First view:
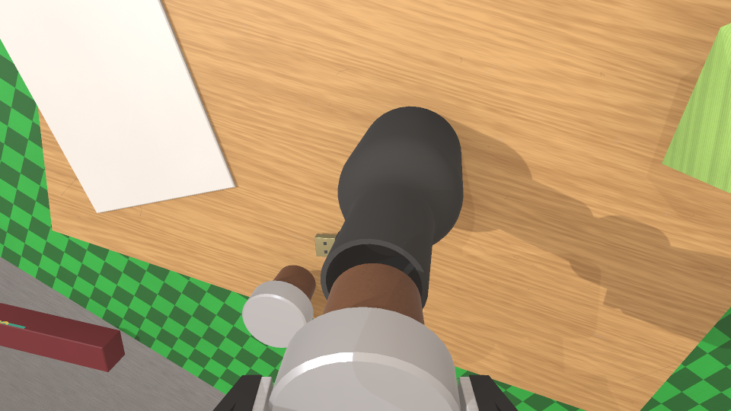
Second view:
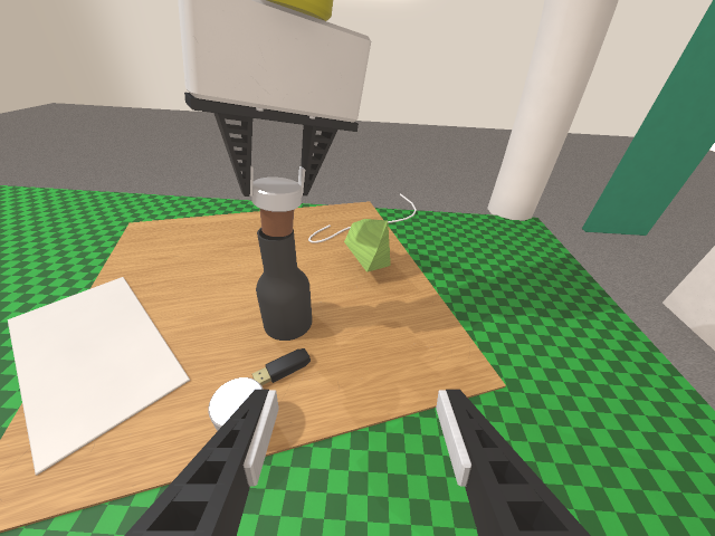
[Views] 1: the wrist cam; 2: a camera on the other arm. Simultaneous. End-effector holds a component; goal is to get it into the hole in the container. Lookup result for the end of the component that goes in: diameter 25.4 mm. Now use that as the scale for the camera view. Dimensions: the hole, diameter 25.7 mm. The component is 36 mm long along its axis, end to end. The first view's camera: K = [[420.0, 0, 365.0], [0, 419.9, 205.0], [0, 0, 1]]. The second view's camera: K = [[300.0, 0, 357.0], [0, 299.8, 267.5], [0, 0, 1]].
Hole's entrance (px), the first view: (373,286)
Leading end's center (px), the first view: (374,301)
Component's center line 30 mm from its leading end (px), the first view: (365,400)
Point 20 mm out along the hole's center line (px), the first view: (357,340)
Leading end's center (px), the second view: (277,229)
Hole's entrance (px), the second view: (275,231)
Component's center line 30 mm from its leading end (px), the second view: (276,193)
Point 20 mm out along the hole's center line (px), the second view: (272,208)
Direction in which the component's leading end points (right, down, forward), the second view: [-0.14, 0.82, 0.56]
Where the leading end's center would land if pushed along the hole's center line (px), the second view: (277,232)
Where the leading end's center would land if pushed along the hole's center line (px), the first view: (376,294)
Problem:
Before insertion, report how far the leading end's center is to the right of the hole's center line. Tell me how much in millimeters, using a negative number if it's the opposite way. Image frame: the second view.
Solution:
2
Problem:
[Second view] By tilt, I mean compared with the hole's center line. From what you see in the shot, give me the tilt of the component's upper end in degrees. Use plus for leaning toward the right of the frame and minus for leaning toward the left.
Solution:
5.9°
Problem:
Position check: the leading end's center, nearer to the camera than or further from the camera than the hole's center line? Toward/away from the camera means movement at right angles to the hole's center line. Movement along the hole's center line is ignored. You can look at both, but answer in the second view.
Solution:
Nearer
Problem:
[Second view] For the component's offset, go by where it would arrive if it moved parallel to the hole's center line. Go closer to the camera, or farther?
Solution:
Farther.
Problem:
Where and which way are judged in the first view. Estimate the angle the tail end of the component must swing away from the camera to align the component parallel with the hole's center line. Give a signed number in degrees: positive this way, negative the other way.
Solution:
1.4
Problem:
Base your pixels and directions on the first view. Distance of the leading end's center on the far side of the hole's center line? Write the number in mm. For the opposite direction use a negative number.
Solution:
2
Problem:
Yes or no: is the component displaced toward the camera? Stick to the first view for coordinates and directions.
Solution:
No
